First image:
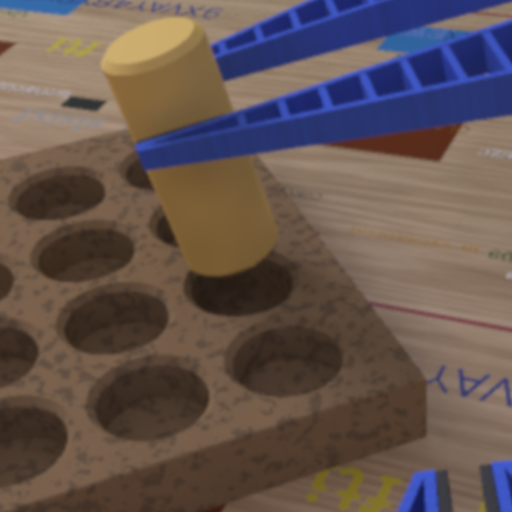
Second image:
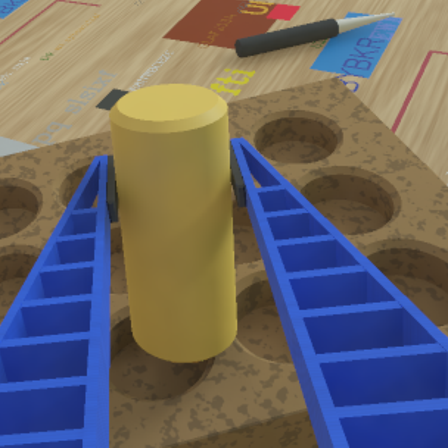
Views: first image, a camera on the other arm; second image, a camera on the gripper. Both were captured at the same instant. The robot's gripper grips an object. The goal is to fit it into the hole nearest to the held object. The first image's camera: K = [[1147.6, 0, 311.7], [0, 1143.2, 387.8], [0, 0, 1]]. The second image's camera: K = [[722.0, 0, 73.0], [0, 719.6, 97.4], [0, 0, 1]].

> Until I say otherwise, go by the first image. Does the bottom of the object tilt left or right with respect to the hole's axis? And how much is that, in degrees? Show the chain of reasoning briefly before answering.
Bottom at (234, 251)
50 mm back along its center line: (172, 96)
If it were straight, that would be at (211, 89)
The difference has a component of 40.5 px left
At about 3.9 px/mm, that's 40.5 / 3.9 = 10.4 mm
Its rear end leans asin(10.4 / 50) = 12° that way, so its bottom points right
=> Right, 12°
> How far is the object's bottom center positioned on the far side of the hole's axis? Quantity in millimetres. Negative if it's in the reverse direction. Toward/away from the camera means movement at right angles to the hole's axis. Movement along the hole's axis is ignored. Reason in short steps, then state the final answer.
The first image: bottom at (234, 251), hole at (241, 281)
The second image: bottom at (184, 332), hole at (153, 347)
Let g be the gap along the axis, d the offset away from the first image's camera, and s the offset to the right in the first image
s ≈ -0.9 mm
In the first image it looks 8.7 mm out along the axis: 0.82 g + 0.58 d = 8.7
In the second image it looks 8.7 mm across the axis (right is positive): 0.99 d - 0.11 s = 8.7
Solving: g = 4.5 mm, d = 8.7 mm
=> 8.7
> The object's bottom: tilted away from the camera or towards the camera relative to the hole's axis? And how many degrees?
Towards, 2°
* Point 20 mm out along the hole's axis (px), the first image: (233, 221)
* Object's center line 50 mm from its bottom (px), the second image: (171, 162)
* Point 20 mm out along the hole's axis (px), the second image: (145, 296)
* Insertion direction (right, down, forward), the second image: [0.16, 0.83, 0.53]
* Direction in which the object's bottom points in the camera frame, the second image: [0.11, 0.93, 0.35]
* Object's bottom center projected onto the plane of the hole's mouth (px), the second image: (185, 343)
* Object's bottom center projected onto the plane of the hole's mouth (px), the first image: (236, 264)
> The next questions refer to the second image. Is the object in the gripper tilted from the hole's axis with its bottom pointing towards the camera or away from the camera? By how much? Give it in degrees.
Towards, 12°
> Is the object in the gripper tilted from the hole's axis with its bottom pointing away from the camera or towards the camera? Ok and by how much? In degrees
Towards, 12°
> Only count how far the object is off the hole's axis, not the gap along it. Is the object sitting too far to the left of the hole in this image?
No
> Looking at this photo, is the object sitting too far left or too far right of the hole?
It's sitting too far right.
